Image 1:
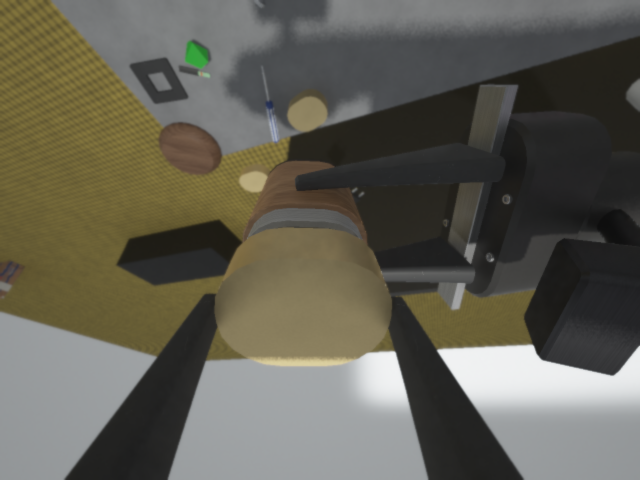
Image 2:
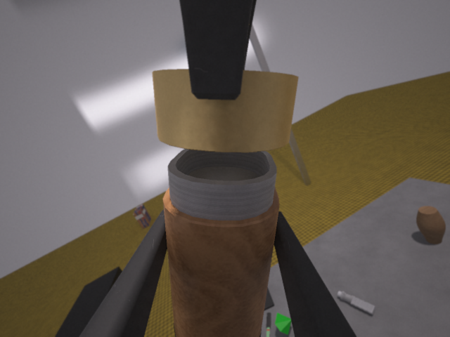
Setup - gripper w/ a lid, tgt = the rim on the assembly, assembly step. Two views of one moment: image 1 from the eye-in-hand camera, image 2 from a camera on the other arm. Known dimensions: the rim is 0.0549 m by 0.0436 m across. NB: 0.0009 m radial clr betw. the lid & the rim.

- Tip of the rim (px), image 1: (304, 265)
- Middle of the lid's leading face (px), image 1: (305, 281)
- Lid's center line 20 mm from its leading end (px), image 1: (304, 316)
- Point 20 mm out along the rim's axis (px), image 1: (304, 294)
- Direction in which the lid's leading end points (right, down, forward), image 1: [-0.03, -0.48, 0.88]
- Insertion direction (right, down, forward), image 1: [-0.03, -0.48, 0.88]
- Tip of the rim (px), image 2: (224, 158)
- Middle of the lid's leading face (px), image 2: (225, 132)
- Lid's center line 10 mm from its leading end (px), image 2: (225, 108)
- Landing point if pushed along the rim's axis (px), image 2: (224, 158)
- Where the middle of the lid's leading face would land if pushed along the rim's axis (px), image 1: (305, 265)
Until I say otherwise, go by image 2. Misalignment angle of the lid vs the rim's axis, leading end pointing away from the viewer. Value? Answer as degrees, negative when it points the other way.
0
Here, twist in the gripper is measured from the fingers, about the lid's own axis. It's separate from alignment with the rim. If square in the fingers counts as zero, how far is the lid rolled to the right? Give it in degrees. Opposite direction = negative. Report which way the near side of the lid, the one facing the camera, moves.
0
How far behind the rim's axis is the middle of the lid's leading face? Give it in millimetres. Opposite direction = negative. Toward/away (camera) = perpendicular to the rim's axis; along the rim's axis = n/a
-0.3
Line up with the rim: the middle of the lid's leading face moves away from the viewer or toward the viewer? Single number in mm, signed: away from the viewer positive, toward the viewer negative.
0.3
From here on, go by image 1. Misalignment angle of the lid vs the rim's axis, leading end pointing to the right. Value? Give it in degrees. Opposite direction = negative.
0
